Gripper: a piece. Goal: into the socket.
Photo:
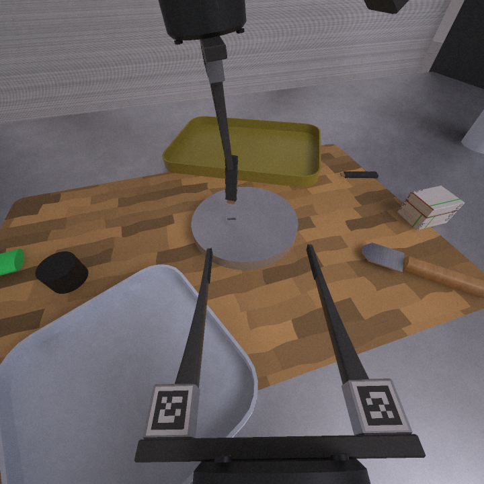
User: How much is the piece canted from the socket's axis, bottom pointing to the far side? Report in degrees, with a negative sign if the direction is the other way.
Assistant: -4
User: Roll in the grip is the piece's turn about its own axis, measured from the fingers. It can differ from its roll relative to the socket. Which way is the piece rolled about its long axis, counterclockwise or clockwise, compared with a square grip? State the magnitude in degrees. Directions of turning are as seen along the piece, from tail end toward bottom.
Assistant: Hard to tell from this view: probably between 45° clockwise and 0°. I'd look again from closer, or from another side.
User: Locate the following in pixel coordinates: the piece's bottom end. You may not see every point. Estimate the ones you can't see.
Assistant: (231, 203)
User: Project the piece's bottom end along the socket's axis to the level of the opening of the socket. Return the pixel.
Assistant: (231, 217)
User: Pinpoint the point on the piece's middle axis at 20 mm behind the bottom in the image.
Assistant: (231, 187)
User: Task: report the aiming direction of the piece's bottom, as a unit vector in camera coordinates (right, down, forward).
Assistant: [-0.04, 0.70, 0.71]
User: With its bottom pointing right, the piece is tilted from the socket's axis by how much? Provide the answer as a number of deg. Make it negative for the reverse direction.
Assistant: -4
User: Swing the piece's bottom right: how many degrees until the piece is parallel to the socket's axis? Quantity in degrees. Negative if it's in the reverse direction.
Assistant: 4
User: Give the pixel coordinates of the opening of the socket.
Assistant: (231, 218)
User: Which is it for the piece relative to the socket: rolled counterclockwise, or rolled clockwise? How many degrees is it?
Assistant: Can't tell exactly from this view: somewhere between 40° clockwise and 5° counterclockwise. I'd look again from closer, or from another side.
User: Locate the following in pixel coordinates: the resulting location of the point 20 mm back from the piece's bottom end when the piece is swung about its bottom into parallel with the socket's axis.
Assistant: (230, 188)
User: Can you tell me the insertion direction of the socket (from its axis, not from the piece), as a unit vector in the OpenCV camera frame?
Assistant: [0.01, 0.64, 0.76]
